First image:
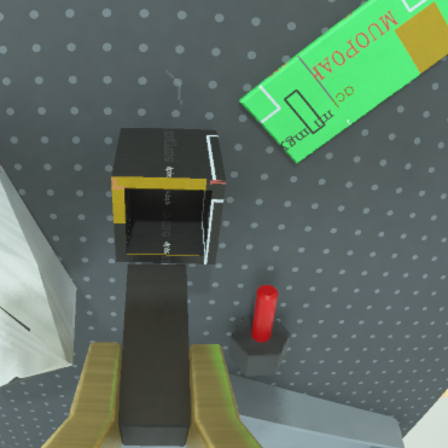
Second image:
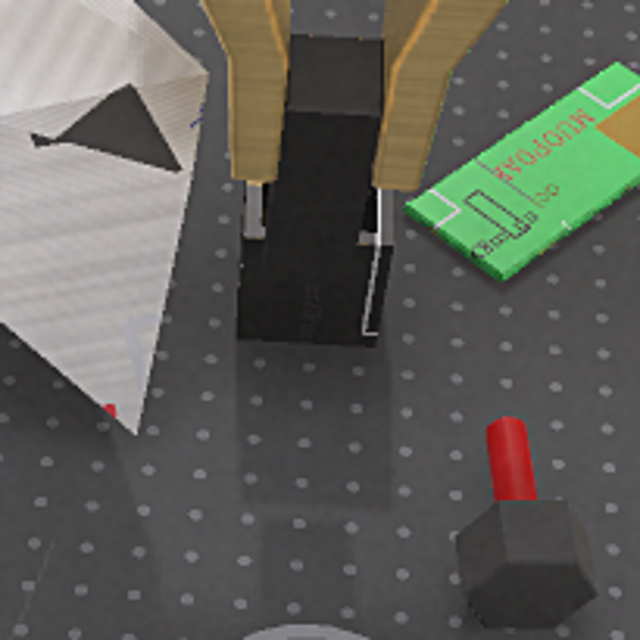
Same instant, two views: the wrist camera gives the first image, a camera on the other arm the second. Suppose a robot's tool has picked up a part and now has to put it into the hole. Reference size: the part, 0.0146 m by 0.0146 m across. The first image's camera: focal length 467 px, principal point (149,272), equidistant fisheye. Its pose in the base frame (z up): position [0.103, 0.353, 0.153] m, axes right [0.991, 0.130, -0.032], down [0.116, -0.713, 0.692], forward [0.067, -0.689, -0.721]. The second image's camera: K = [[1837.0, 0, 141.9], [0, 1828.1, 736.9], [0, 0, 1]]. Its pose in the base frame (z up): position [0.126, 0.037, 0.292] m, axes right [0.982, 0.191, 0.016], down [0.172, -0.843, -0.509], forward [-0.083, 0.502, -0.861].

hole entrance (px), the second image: (320,188)
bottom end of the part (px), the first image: (156,280)
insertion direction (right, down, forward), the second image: [-0.02, 0.51, 0.86]
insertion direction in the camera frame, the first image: [0.03, -0.69, 0.72]
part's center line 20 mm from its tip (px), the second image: (319,171)
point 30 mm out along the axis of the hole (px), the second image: (338,46)
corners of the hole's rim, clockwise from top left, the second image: (264,145), (377,152), (377,232), (261,225)
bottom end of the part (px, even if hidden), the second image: (306,249)
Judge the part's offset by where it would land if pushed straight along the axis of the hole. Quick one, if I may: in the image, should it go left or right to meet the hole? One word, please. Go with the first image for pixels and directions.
right
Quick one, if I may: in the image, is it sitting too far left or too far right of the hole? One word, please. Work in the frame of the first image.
left
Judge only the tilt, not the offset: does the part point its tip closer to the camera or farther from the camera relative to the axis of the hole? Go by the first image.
closer
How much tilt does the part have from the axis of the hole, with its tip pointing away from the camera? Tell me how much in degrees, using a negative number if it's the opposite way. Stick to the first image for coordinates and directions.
-8
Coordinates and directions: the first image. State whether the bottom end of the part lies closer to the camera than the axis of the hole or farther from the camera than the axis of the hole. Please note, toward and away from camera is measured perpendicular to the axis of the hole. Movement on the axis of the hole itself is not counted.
farther
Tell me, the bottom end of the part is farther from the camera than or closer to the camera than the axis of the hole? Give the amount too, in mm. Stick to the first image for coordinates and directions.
17.1 mm farther
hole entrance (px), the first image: (167,223)
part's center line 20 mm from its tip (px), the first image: (155,347)
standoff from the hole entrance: 2.0 mm
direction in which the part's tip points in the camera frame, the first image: [0.02, -0.79, 0.61]
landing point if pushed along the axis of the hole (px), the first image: (157,274)
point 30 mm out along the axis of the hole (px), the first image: (166,319)
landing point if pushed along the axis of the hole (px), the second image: (305,258)
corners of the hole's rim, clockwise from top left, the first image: (124,187), (212,190), (205,256), (126,254)
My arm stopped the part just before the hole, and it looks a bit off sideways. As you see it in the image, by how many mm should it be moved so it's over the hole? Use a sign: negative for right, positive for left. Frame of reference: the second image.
-0.9 mm
